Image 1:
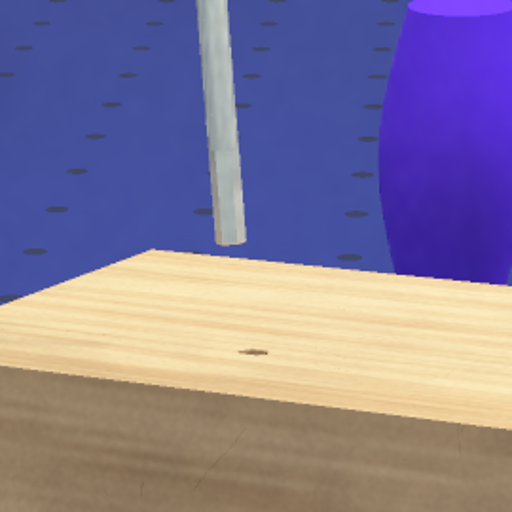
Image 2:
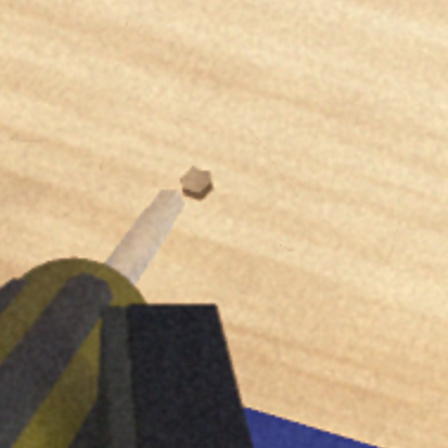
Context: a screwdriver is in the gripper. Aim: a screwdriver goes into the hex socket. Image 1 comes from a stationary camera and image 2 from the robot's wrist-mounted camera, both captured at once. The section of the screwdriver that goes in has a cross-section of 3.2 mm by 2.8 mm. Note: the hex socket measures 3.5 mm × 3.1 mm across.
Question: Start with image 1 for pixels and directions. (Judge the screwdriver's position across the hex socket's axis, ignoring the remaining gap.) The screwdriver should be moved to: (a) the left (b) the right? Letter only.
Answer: b
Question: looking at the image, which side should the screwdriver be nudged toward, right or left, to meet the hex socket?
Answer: right
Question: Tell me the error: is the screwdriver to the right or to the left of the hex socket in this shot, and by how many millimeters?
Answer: To the left, 3.0 millimeters
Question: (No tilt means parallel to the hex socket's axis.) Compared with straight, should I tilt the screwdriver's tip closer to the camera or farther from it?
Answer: Farther from the camera.
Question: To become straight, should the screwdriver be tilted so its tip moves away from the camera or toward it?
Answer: It should be tilted so its tip moves away from the camera.
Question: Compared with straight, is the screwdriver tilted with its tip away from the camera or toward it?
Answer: It's tilted with its tip toward the camera.
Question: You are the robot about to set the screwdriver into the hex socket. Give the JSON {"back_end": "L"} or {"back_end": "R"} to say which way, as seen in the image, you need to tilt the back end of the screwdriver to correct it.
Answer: {"back_end": "R"}
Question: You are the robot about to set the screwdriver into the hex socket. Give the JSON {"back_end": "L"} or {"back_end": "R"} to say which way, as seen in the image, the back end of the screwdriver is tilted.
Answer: {"back_end": "L"}
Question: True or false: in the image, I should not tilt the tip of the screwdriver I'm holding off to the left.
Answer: False
